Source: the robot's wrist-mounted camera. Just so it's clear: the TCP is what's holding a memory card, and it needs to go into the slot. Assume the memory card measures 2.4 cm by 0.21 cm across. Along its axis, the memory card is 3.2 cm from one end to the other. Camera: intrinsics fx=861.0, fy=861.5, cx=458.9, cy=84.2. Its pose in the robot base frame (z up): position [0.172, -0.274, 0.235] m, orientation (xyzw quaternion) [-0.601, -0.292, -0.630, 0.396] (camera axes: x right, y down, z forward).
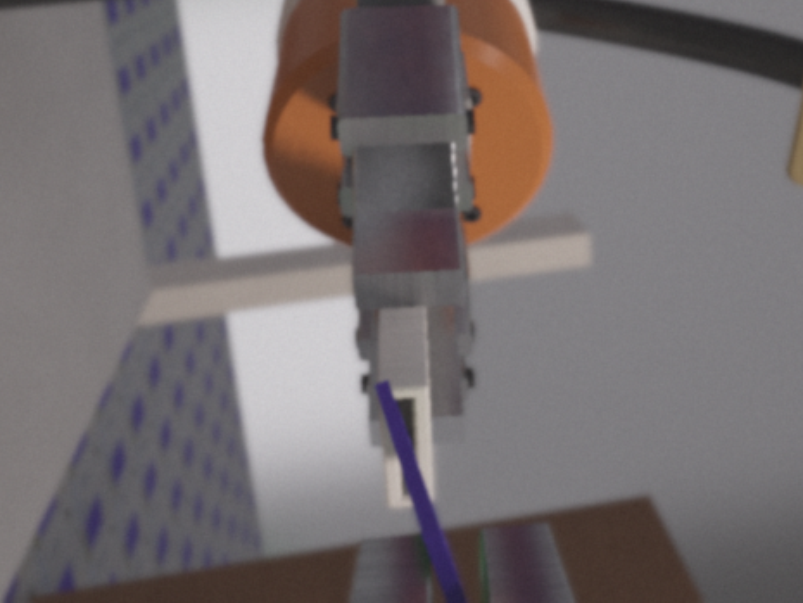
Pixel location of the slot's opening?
(406, 451)
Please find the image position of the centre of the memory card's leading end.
(404, 446)
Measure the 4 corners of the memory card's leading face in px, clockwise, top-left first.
(374, 384), (387, 378), (433, 505), (421, 511)
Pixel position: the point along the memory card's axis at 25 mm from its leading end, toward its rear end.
(446, 571)
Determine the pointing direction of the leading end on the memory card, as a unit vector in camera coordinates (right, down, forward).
[-0.26, -0.22, 0.94]
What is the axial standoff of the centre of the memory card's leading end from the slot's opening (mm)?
3.3 mm
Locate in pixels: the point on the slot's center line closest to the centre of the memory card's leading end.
(406, 470)
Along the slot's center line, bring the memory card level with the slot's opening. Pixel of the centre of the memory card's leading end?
(404, 427)
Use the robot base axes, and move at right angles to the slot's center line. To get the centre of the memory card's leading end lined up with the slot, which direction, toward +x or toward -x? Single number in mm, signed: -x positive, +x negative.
-6.0
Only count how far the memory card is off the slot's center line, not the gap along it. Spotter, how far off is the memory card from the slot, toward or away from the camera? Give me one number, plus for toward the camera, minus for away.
+6.0 mm
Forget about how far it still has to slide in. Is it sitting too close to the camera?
Yes
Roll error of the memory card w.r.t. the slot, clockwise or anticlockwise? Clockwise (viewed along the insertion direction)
anticlockwise
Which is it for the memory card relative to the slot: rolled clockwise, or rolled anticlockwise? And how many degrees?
anticlockwise, 13°
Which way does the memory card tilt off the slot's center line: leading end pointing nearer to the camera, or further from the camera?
further
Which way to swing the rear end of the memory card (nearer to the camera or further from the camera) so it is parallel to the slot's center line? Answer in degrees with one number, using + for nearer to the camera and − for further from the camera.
-19
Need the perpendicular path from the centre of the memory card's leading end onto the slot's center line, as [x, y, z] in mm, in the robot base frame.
[6.0, 0.0, -0.1]
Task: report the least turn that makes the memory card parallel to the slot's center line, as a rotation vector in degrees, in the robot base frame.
[13, -2, 17]
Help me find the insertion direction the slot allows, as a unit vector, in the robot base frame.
[0.00, 1.00, 0.09]
